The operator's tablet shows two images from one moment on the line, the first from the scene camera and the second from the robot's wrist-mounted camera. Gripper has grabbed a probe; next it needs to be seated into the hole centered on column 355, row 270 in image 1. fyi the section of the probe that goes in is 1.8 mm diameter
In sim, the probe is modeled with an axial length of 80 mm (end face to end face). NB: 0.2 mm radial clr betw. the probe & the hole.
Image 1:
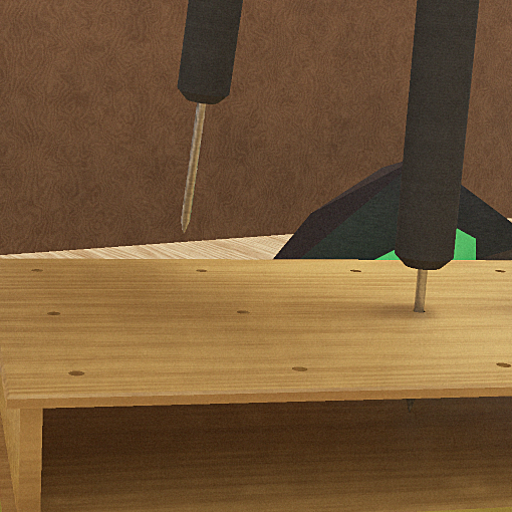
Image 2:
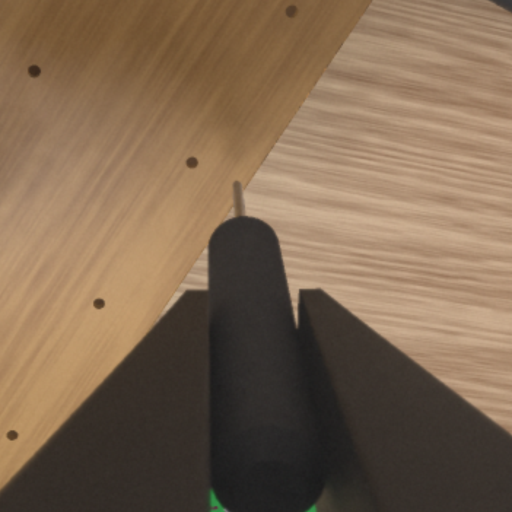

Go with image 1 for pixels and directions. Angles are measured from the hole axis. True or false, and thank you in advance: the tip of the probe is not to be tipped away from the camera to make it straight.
True

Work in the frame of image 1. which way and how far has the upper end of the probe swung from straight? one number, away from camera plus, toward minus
-5°

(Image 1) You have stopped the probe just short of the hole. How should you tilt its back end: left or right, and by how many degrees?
Left, 5°

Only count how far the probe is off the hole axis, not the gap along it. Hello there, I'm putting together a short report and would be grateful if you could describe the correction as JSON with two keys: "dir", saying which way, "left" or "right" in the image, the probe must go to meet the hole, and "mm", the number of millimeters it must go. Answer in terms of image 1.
{"dir": "right", "mm": 35.7}

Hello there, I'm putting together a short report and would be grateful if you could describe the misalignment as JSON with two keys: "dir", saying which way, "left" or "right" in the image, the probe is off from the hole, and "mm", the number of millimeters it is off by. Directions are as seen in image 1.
{"dir": "left", "mm": 35.7}

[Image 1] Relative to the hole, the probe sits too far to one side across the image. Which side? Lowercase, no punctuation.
left

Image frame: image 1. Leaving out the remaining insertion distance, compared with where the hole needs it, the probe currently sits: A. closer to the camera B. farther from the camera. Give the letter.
A
